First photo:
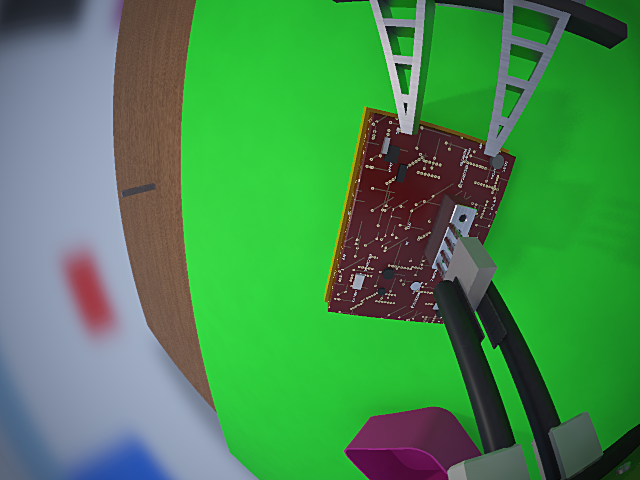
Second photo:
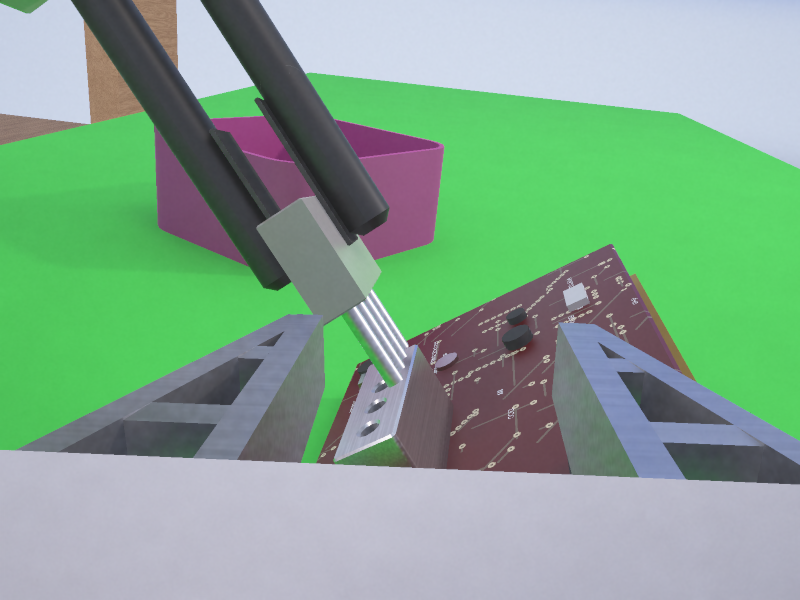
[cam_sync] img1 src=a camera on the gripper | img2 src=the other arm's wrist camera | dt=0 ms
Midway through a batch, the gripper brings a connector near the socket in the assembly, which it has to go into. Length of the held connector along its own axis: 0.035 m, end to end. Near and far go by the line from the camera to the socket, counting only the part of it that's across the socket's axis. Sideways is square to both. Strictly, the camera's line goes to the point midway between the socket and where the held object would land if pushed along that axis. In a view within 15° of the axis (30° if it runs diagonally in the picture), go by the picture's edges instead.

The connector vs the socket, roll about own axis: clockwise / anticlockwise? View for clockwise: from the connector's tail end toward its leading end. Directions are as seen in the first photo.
Anticlockwise

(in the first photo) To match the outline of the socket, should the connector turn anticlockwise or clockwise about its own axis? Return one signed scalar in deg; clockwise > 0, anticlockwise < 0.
9

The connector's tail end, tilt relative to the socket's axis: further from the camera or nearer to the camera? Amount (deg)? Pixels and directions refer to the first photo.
7° further

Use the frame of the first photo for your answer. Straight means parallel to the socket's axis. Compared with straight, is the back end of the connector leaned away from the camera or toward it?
Away from the camera

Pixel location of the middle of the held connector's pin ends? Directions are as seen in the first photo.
[444, 245]

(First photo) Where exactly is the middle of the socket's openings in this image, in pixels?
[454, 240]

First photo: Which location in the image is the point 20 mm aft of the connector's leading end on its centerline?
[460, 273]

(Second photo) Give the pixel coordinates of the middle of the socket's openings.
[379, 395]

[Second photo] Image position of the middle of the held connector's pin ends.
[399, 364]

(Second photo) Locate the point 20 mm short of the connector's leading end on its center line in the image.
[342, 276]

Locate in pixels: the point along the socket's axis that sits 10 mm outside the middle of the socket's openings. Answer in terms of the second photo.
[352, 353]

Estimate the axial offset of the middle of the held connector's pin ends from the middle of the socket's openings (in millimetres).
3.1

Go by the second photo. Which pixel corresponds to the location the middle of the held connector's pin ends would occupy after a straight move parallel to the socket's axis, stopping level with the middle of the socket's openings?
[407, 377]

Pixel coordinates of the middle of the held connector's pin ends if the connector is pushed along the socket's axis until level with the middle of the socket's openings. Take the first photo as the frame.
[442, 242]

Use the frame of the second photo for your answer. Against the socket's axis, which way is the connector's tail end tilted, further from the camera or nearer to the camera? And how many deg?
8° further

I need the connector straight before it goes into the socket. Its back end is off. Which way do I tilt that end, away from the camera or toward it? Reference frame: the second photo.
Toward the camera.

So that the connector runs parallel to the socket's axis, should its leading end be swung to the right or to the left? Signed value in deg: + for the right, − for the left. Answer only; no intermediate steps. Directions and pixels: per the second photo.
-1

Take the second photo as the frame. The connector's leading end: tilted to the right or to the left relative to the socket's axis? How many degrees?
1° right
